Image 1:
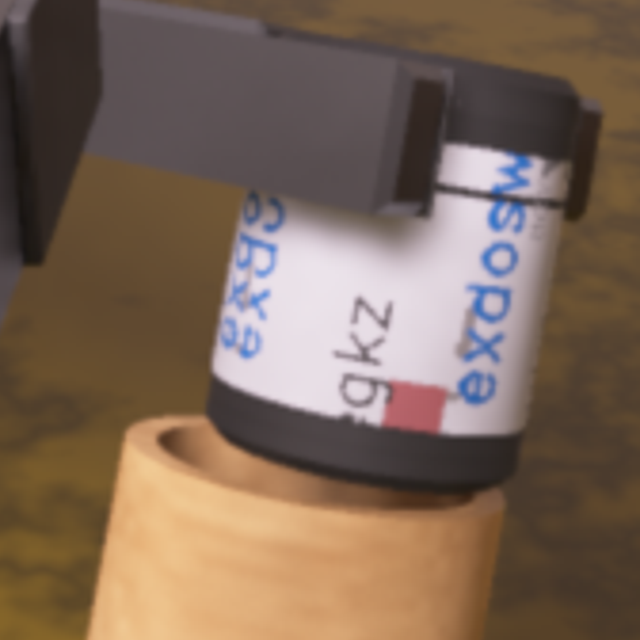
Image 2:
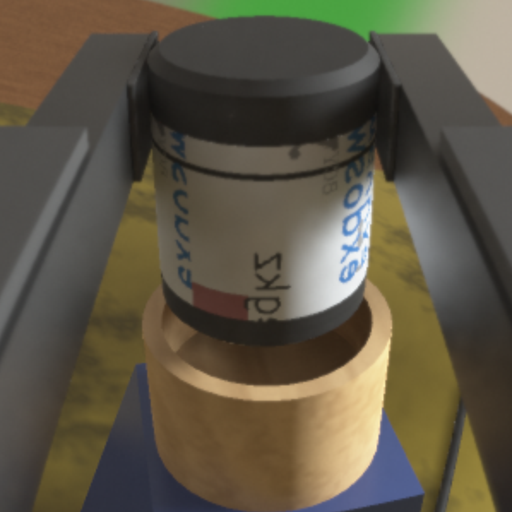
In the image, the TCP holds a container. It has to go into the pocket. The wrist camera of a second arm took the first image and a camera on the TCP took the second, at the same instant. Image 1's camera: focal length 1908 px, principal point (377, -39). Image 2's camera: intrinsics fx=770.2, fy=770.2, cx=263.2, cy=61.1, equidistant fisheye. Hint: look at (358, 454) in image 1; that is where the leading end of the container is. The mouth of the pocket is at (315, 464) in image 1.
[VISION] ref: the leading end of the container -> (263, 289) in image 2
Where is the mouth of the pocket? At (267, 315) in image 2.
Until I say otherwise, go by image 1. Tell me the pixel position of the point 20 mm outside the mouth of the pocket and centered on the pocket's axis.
(344, 306)

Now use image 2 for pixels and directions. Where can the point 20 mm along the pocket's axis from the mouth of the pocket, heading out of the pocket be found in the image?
(267, 227)

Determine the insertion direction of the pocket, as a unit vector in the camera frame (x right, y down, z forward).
[0.00, 0.95, 0.32]

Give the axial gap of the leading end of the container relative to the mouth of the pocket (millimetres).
2 mm

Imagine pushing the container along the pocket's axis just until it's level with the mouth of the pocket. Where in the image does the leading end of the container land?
(263, 299)

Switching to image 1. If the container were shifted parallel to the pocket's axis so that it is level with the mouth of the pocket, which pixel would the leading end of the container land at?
(354, 474)

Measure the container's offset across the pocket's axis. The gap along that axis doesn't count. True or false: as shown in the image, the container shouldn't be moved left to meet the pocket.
False

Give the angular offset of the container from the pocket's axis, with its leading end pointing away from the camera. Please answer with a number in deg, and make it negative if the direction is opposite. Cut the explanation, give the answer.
0

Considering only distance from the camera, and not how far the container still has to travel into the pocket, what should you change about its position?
Move it farther from the camera
